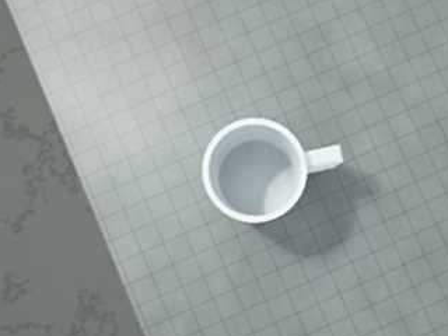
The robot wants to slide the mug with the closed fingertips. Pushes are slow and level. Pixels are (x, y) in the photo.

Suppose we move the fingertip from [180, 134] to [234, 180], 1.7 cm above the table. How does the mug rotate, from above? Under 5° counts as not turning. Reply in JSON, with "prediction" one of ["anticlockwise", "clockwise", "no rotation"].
{"prediction": "anticlockwise"}
